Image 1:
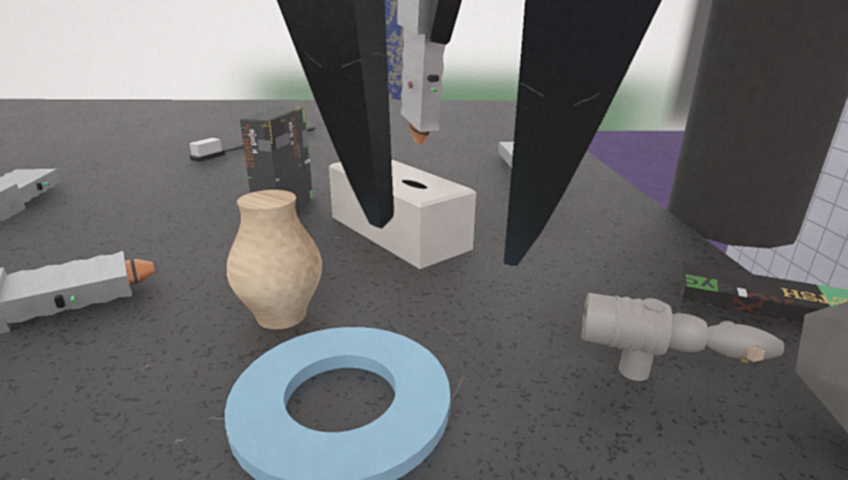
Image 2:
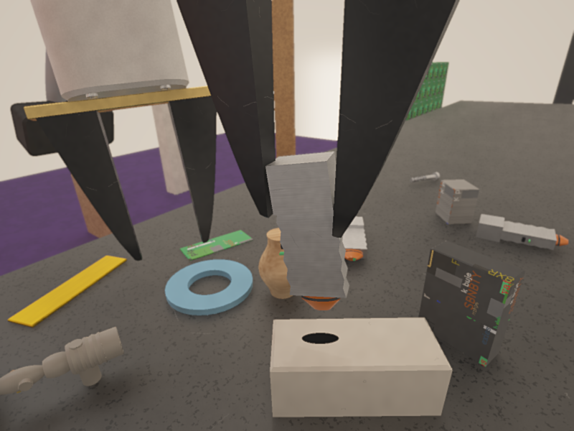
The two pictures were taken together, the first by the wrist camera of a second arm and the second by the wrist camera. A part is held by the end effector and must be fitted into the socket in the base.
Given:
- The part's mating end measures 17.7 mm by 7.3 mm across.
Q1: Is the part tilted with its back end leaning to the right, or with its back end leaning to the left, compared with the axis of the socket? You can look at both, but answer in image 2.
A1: Left

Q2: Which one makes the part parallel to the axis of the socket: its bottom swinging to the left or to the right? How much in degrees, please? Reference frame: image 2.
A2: 7.9° left

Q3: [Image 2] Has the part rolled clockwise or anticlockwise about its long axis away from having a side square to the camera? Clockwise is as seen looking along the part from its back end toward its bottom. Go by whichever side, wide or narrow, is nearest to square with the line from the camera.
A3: Clockwise

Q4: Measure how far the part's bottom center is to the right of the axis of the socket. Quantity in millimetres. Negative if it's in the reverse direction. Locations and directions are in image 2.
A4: +1

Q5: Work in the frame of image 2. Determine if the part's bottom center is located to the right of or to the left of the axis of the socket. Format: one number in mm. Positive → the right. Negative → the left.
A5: +1

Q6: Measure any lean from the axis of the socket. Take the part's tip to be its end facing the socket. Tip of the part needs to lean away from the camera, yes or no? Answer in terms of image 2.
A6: Yes

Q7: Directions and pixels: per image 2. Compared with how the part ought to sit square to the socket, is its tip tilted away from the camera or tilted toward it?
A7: Toward it

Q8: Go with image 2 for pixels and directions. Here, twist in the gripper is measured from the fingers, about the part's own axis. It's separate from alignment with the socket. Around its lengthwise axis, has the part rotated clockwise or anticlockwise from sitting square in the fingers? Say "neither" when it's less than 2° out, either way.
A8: Anticlockwise

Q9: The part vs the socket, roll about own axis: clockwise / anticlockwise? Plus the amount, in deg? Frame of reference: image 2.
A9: 17.0° clockwise

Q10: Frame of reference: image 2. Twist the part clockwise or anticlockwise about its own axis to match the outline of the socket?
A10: Anticlockwise

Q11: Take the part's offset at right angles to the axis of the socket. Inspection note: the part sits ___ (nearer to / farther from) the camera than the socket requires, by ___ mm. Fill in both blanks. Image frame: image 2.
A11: Nearer to, 2 mm
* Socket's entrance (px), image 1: [414, 184]
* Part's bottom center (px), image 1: [418, 141]
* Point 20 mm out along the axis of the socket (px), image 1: [414, 142]
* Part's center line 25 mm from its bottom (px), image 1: [421, 87]
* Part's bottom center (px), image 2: [322, 308]
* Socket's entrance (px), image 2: [320, 338]
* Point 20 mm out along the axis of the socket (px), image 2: [321, 304]
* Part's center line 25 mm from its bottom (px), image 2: [315, 259]
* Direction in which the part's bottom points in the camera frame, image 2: [0.15, 0.92, 0.37]
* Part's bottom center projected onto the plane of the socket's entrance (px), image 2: [321, 342]
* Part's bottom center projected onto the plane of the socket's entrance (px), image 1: [418, 183]
